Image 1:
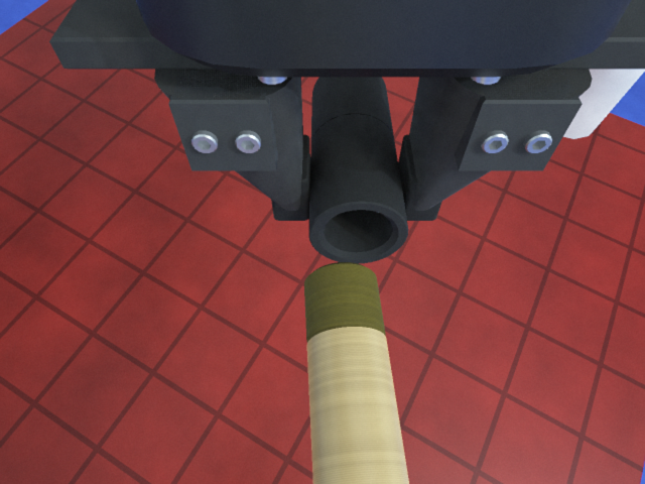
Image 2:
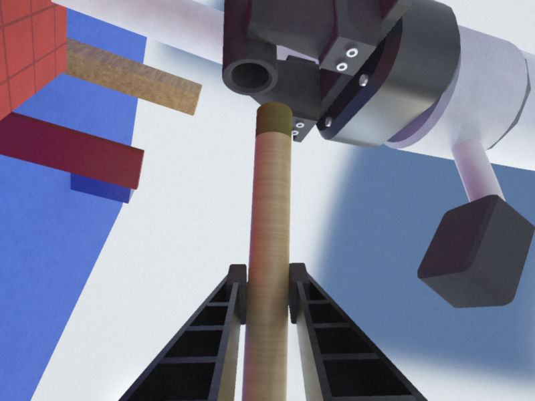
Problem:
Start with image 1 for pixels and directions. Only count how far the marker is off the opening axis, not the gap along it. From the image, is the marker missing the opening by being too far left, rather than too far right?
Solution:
Yes

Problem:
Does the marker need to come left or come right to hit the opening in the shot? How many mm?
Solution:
Right, 4.6 mm

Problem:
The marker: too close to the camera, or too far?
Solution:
Too close

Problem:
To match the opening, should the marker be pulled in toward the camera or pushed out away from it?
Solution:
Pushed out

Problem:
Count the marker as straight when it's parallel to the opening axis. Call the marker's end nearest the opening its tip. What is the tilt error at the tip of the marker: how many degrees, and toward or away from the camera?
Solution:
3° toward the camera

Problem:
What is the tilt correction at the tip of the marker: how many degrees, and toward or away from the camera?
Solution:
3° away from the camera

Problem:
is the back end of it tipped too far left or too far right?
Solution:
right

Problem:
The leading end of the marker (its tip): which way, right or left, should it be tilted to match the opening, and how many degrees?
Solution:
Right, 3°

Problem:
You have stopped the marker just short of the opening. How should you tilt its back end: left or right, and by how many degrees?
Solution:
Left, 3°
